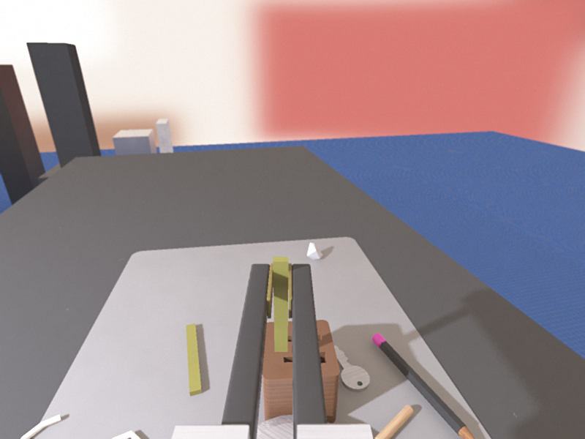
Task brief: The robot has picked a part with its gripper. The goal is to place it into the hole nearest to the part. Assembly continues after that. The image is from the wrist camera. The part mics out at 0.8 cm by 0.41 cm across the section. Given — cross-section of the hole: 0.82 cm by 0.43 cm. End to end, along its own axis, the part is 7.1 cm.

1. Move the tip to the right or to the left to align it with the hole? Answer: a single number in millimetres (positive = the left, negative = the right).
-6
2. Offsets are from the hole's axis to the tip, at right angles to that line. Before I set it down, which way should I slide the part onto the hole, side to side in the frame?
Right
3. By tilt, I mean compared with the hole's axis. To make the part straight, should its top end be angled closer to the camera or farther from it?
It should be angled farther from the camera.
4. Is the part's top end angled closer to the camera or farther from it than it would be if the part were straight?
It's angled closer to the camera.
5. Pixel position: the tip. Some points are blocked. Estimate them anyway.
(281, 349)
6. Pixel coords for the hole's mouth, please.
(290, 359)
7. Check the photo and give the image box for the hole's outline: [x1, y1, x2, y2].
[283, 356, 297, 362]
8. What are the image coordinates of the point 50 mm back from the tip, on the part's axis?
(280, 289)
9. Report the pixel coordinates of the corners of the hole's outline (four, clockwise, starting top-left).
(283, 356), (296, 356), (297, 361), (284, 362)
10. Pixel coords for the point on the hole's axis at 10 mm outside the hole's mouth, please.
(290, 347)
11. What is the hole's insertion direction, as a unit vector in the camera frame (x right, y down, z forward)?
[0.00, 0.91, 0.41]
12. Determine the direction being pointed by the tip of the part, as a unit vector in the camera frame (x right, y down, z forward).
[-0.01, 0.85, 0.52]
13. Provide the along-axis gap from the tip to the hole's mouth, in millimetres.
8 mm
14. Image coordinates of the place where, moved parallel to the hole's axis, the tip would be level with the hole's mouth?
(281, 359)
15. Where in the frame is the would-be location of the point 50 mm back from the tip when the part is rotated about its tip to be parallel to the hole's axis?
(280, 282)
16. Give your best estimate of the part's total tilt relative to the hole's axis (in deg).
7.2 degrees
